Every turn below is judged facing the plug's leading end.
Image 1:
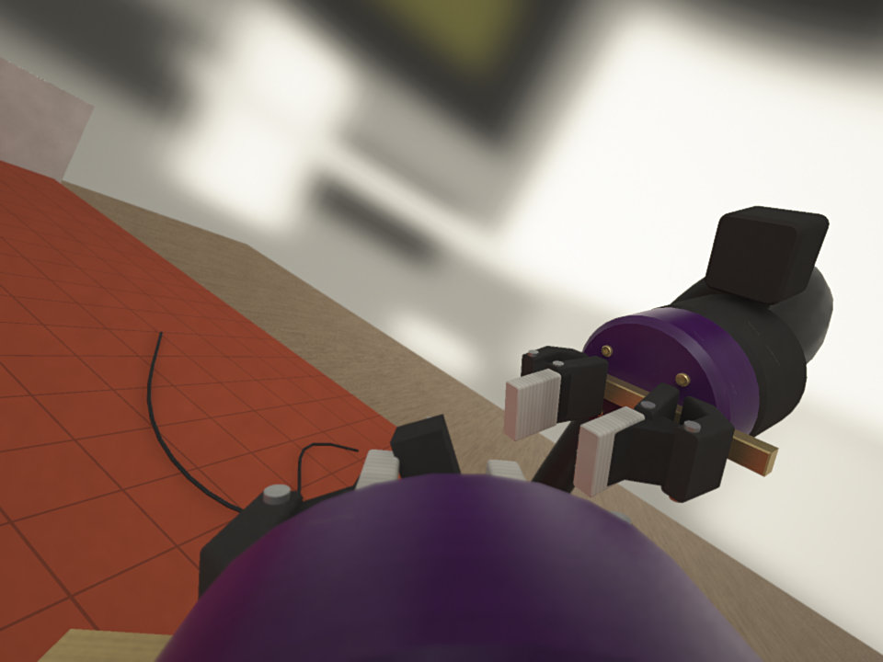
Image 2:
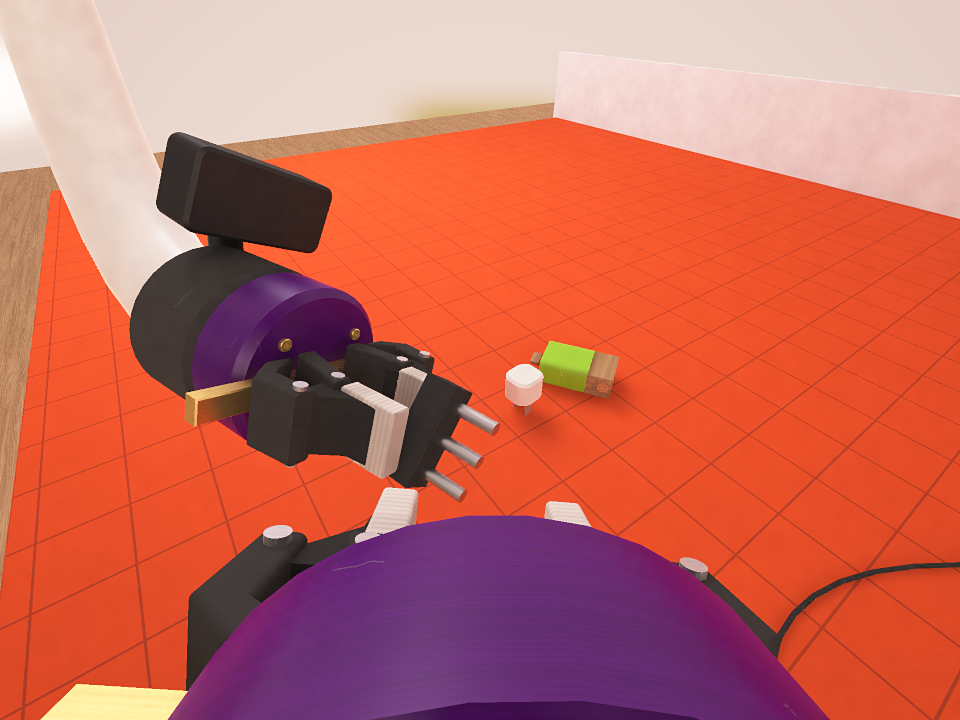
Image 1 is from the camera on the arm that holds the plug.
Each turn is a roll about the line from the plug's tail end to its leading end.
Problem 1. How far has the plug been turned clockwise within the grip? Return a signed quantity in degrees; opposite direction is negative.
+22
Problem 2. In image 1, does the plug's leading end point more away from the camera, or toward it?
away
